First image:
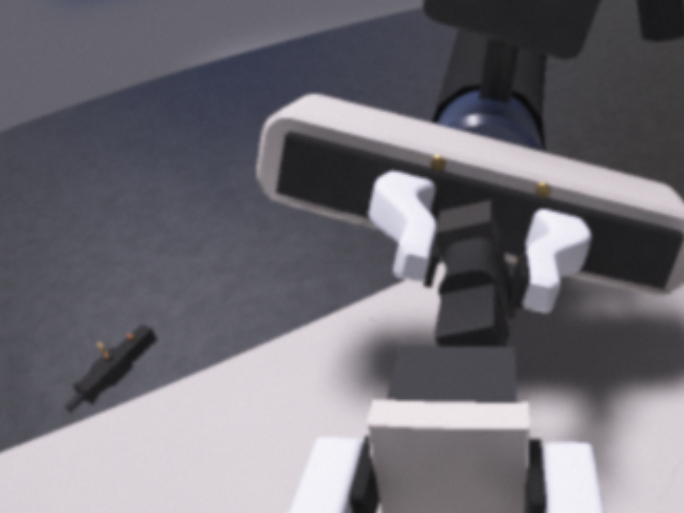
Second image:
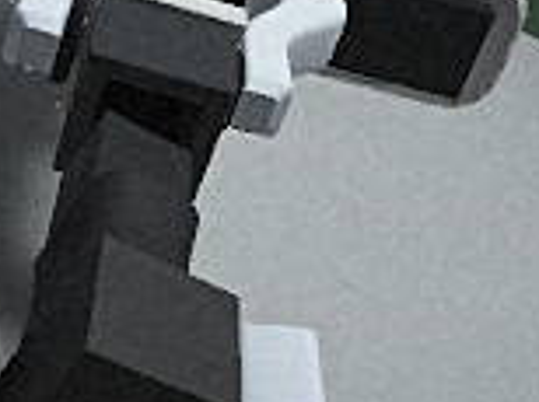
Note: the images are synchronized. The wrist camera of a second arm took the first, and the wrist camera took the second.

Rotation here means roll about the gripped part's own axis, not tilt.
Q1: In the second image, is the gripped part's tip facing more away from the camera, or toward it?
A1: away
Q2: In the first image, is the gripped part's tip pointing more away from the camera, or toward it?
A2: toward
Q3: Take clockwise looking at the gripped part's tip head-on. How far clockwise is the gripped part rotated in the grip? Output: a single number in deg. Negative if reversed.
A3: -28
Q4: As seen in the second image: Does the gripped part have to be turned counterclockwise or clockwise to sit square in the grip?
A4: counterclockwise
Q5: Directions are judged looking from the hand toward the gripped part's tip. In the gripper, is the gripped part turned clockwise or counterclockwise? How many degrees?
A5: clockwise, 28°
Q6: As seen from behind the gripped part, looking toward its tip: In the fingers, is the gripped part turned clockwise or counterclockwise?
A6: clockwise
